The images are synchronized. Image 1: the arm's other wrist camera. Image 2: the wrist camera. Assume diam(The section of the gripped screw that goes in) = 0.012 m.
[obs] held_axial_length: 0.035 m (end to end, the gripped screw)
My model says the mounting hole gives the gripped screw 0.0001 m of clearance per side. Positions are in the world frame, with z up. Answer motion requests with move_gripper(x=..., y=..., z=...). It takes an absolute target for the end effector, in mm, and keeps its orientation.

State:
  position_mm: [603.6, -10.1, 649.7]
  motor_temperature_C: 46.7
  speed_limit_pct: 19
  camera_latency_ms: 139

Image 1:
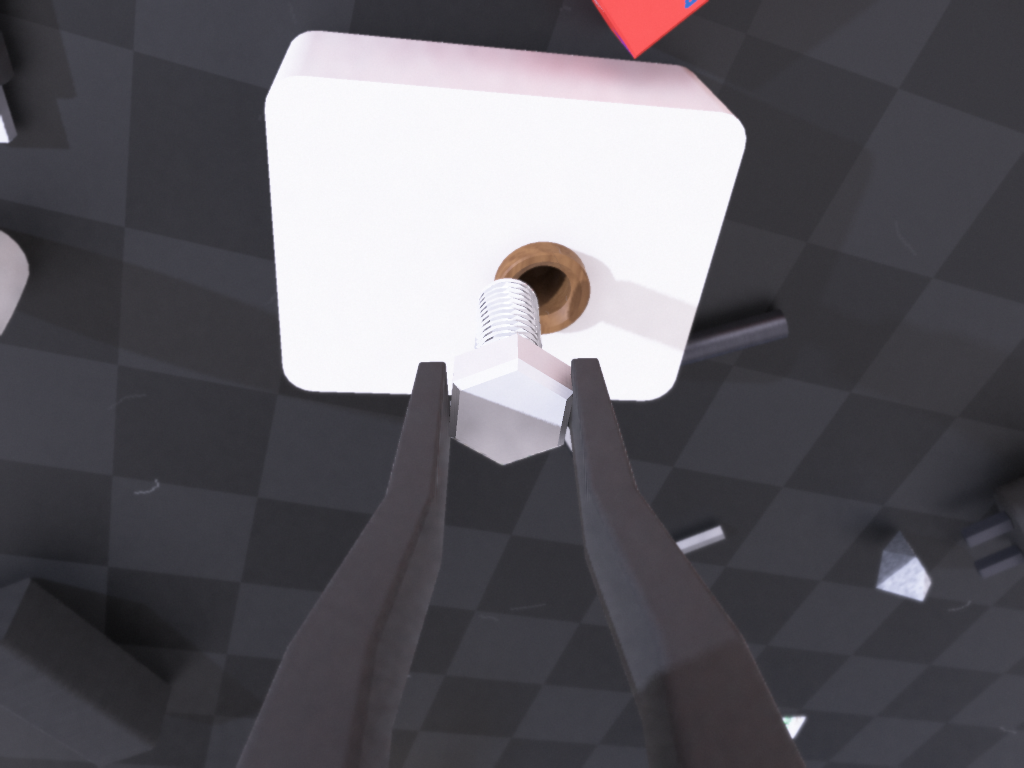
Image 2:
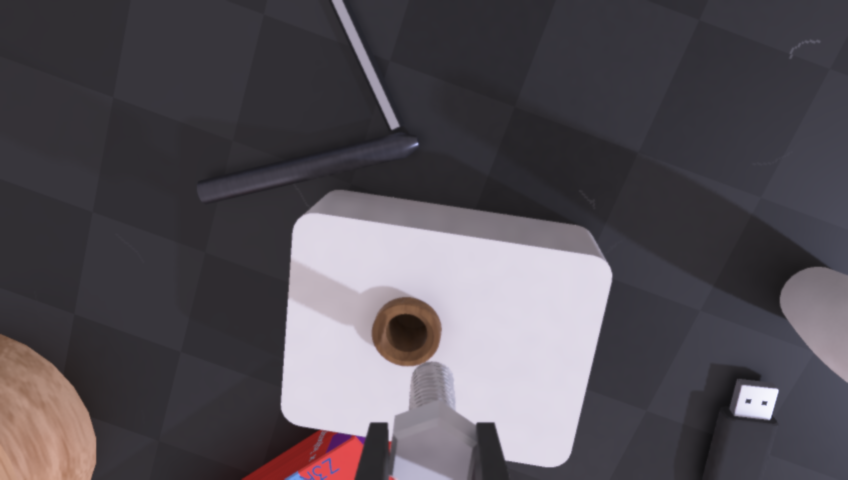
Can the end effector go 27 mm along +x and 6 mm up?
move_gripper(x=630.6, y=-10.1, z=655.7)
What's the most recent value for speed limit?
19%
